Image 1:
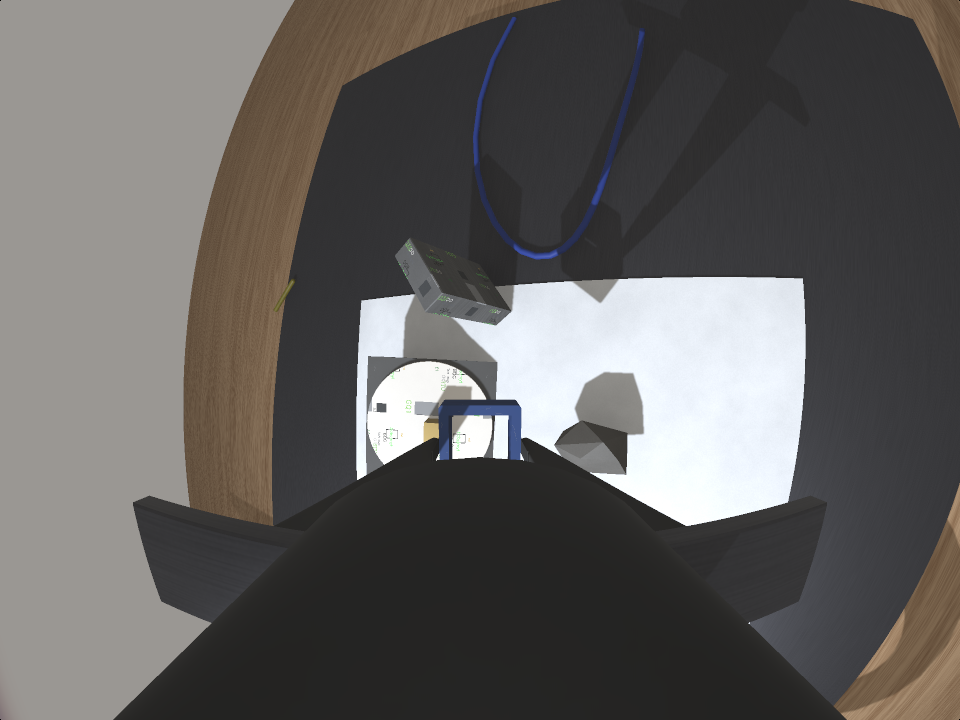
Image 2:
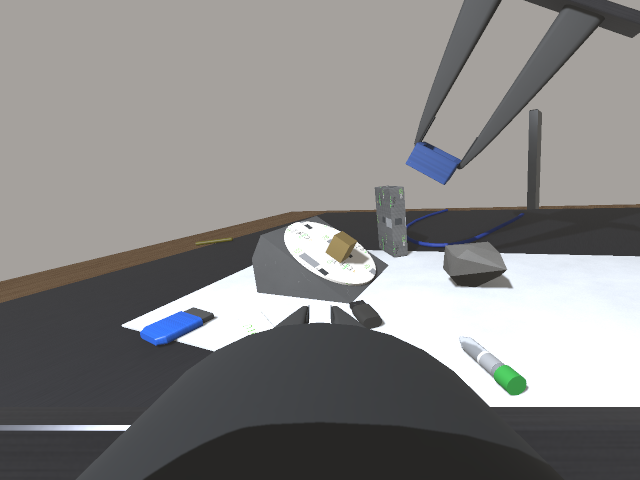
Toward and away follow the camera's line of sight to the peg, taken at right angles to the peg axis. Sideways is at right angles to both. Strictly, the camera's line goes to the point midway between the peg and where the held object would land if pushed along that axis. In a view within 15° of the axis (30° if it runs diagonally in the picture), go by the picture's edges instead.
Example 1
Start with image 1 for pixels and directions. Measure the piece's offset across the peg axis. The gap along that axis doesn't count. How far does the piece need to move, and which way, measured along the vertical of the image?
18.5 mm toward the bottom
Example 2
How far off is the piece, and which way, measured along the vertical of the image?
18.5 mm toward the top
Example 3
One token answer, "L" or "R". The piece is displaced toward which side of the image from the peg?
R
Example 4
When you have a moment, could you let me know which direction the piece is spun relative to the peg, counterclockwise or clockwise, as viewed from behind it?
Counterclockwise
